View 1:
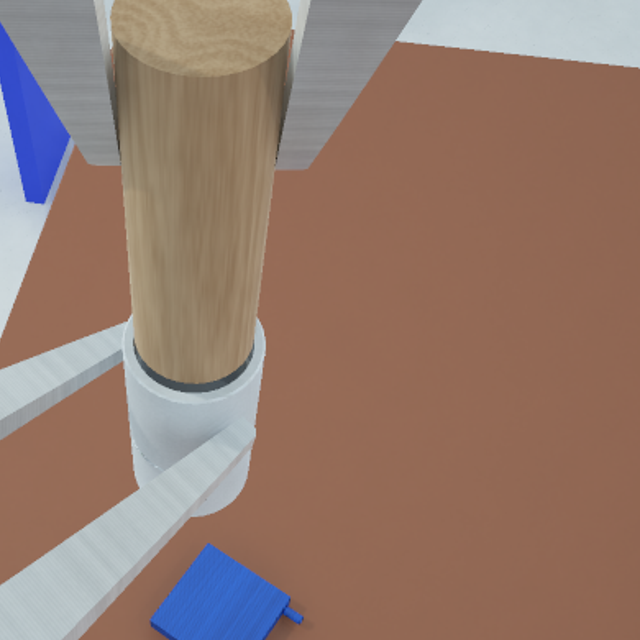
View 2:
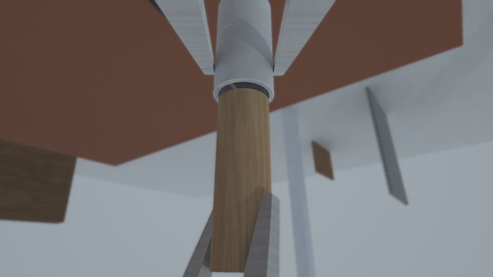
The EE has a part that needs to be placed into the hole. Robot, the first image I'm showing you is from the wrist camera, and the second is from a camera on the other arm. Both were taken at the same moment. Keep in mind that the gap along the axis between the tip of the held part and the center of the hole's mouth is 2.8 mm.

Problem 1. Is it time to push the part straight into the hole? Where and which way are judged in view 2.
Yes. It's lined up and straight, so guide it straight in.

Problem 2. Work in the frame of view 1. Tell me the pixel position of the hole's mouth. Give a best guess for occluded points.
(193, 341)

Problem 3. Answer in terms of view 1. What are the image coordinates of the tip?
(194, 332)

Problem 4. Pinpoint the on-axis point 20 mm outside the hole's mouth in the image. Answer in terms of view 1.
(195, 274)

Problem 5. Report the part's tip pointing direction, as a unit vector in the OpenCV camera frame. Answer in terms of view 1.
[-0.01, 0.53, 0.85]

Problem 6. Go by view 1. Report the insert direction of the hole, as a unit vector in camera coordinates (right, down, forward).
[-0.01, 0.53, 0.85]

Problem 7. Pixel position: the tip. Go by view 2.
(243, 102)

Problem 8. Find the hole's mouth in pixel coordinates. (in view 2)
(243, 96)

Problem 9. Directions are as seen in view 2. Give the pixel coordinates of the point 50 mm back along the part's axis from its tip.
(242, 219)

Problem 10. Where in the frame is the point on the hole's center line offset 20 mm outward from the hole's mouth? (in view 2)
(243, 137)

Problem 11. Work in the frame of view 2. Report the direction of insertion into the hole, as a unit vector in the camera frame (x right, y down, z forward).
[0.01, -0.92, 0.40]

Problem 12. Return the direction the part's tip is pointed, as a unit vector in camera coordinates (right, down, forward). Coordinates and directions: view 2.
[0.01, -0.92, 0.40]

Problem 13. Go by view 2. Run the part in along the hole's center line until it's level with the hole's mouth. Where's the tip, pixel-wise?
(243, 96)

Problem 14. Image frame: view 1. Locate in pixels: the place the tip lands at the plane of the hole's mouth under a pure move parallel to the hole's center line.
(193, 341)
